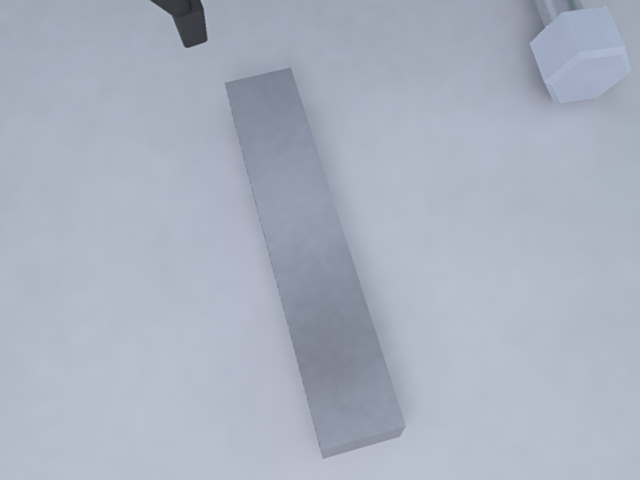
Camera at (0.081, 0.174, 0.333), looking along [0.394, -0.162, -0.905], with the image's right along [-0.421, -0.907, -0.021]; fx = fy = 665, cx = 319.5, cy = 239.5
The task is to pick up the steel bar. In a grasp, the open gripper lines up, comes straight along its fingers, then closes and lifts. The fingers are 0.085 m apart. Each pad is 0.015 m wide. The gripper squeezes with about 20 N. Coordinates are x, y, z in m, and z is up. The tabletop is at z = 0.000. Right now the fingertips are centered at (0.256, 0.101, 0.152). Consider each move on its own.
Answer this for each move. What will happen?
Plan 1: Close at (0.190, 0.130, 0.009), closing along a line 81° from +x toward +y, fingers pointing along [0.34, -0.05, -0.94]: It swings in the fingers, since they grip too far from its center of mass.
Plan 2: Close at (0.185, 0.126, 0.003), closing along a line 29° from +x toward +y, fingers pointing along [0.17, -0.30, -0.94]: A finger hits the steel bar on the way in.
